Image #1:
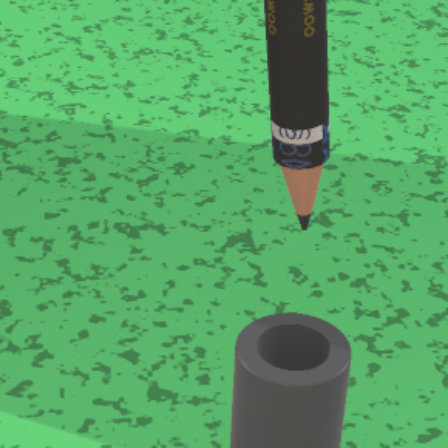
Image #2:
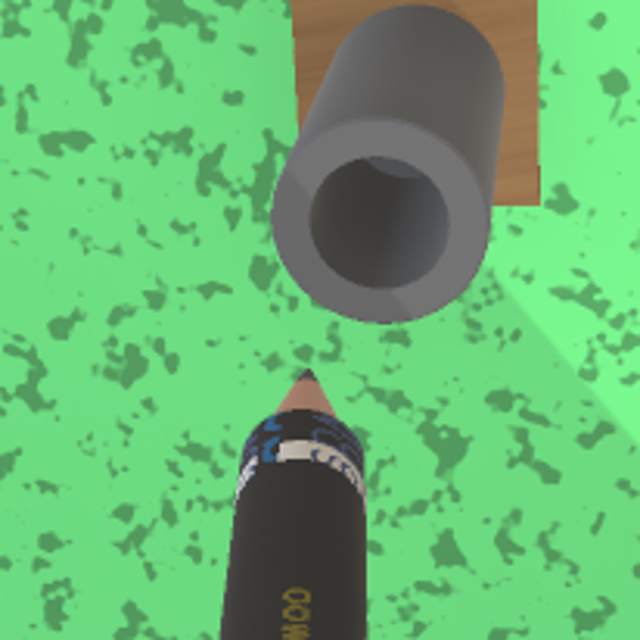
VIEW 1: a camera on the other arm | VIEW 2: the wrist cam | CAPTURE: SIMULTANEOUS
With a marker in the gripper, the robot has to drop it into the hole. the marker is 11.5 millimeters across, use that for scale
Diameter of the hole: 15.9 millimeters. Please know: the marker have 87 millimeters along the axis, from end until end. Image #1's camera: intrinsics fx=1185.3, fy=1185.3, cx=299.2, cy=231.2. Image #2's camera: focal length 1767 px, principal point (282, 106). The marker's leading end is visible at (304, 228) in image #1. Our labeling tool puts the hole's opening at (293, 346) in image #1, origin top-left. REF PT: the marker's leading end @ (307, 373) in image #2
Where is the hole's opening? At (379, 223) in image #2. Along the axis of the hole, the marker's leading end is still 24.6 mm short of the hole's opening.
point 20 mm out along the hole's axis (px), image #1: (300, 270)
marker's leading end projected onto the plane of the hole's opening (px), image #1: (296, 322)
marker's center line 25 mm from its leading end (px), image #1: (300, 124)
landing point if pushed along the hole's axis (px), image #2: (337, 279)
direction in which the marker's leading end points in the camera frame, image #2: [0.04, -0.32, 0.95]
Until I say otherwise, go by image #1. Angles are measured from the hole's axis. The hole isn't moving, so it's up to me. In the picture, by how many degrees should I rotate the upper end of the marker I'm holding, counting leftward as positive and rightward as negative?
-6°
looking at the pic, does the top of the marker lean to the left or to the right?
left
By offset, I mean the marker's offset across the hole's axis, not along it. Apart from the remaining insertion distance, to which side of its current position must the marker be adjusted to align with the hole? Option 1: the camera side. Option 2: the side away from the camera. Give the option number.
1
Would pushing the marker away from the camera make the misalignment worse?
Yes
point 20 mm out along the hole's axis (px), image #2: (359, 293)
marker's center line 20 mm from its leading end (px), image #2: (302, 475)
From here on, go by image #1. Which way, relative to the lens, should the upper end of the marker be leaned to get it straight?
Away from the lens
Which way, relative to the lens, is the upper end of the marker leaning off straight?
Toward the lens
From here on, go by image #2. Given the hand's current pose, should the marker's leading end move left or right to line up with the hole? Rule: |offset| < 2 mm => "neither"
right
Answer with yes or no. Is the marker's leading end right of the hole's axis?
no
